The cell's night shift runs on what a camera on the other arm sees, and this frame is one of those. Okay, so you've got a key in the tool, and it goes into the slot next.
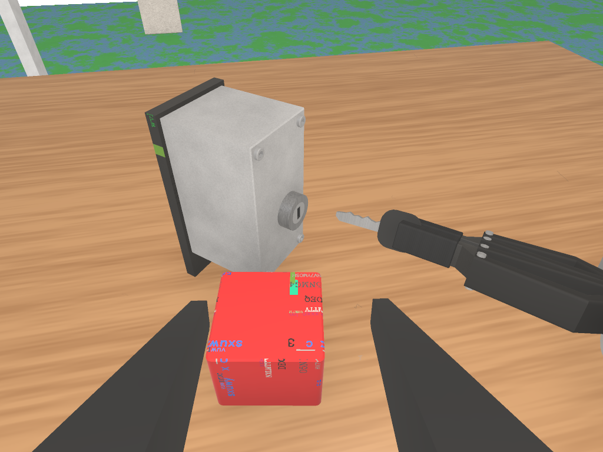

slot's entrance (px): (298, 212)
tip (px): (336, 213)
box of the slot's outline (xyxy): [297, 206, 299, 219]
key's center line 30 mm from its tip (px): (380, 225)
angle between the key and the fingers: 5 deg
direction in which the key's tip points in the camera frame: [-0.90, -0.28, 0.34]
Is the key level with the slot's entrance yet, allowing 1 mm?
no
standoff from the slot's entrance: 13.5 mm
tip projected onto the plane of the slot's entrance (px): (318, 206)
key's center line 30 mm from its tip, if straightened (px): (378, 228)
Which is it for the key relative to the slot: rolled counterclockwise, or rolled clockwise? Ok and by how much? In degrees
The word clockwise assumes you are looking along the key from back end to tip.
Hard to tell from this view: somewhere between 55 deg clockwise and 17 deg clockwise. I'd look again from closer, or from another side.
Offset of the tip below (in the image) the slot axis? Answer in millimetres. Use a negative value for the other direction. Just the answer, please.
-8.3
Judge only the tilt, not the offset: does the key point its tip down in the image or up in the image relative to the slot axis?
down
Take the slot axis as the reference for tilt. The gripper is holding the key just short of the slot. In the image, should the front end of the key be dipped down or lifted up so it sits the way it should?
up
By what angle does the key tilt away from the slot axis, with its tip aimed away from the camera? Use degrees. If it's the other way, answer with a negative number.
-3
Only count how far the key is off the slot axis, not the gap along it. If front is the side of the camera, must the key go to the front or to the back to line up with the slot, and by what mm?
To the front, 28.8 mm.
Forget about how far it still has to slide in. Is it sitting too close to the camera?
No
